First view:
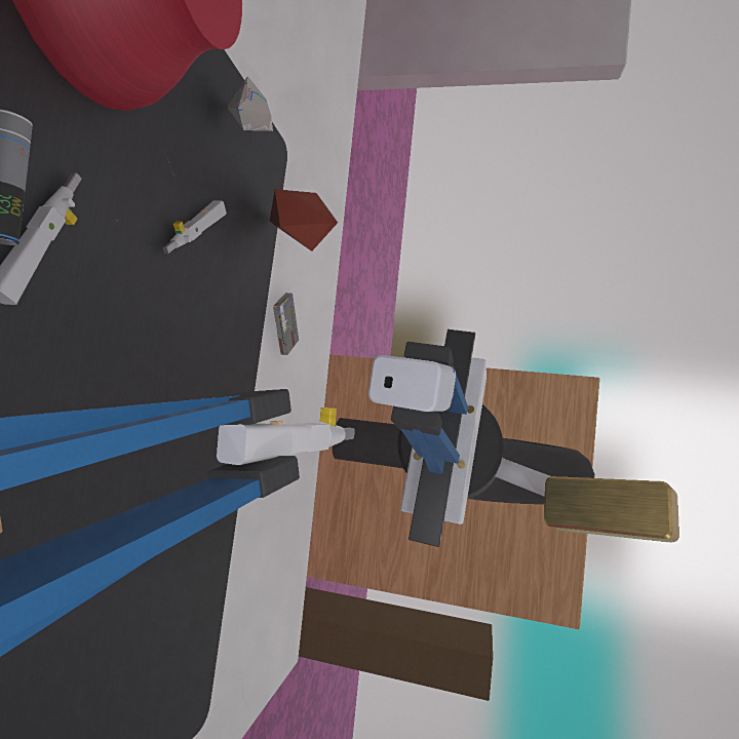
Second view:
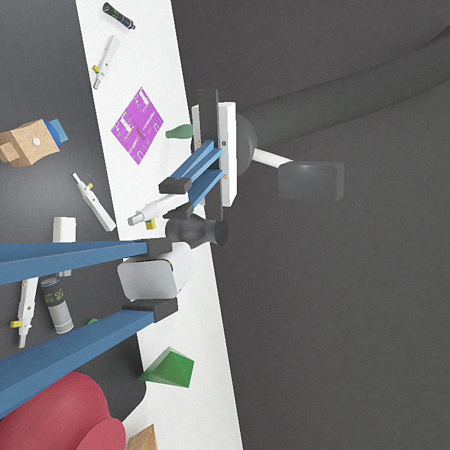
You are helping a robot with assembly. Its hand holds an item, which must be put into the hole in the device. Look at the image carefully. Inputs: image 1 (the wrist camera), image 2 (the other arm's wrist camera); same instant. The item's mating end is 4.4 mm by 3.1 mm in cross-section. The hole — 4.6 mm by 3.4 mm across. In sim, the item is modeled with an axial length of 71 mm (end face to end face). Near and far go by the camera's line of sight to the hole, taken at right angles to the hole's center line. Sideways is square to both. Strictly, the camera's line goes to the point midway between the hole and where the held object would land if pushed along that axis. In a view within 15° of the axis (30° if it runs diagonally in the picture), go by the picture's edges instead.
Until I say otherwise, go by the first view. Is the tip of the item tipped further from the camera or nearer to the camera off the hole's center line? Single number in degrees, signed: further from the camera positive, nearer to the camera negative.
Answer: 0
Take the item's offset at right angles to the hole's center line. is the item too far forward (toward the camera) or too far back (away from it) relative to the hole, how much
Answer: too far back, 15.5 mm
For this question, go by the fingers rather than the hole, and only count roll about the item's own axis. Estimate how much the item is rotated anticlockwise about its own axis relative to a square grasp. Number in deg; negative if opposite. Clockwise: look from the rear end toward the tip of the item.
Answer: -7
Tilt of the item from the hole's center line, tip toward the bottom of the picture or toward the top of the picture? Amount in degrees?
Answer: down, 1°
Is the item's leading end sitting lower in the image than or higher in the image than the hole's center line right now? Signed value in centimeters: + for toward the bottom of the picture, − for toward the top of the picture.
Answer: +1.95
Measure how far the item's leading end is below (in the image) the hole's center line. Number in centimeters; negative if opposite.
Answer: +1.95
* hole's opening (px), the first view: [388, 382]
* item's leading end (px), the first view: [351, 433]
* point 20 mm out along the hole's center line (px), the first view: [367, 379]
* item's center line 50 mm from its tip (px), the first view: [277, 439]
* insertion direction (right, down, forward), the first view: [0.40, 0.07, 0.91]
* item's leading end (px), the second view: [130, 222]
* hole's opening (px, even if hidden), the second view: [159, 259]
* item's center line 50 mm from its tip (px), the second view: [170, 201]
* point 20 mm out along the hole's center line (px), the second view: [175, 245]
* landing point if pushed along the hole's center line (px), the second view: [129, 222]
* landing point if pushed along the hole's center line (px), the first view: [352, 433]
